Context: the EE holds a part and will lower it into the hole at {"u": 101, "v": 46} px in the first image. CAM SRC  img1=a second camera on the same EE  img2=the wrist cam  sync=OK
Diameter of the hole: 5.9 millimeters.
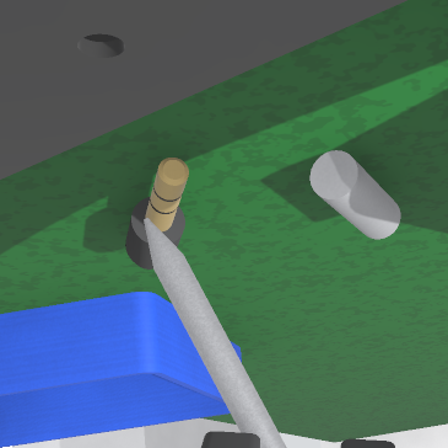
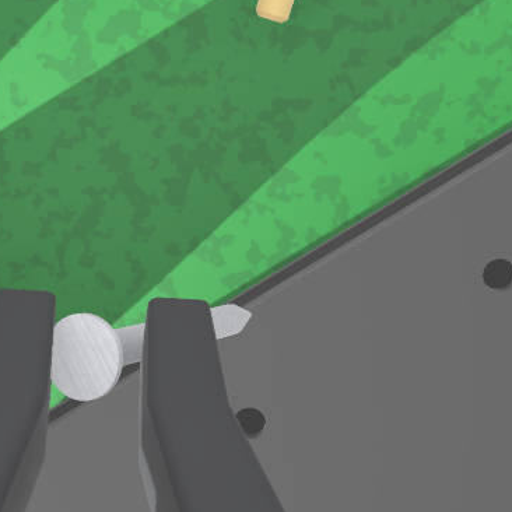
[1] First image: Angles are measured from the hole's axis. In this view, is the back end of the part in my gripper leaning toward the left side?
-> No
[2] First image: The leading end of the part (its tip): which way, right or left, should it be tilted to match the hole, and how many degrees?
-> Right, 23°
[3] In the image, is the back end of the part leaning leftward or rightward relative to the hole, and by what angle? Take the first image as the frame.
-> Rightward, 23°
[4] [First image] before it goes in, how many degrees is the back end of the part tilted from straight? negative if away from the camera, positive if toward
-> -2°
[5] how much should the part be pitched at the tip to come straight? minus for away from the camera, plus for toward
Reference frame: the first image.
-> -2°
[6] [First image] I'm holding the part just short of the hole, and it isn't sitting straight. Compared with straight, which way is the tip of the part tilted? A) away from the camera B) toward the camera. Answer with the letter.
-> B
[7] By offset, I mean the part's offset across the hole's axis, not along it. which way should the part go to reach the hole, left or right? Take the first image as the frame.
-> left
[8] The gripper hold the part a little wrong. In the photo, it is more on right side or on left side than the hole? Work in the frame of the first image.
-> Right side
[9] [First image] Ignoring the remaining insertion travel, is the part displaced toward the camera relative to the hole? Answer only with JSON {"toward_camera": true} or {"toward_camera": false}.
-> {"toward_camera": false}
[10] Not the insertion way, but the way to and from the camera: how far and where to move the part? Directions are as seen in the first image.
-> 23.6 mm closer to the camera
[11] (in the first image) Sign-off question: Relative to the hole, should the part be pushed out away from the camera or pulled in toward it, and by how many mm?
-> In toward the camera, 23.6 mm
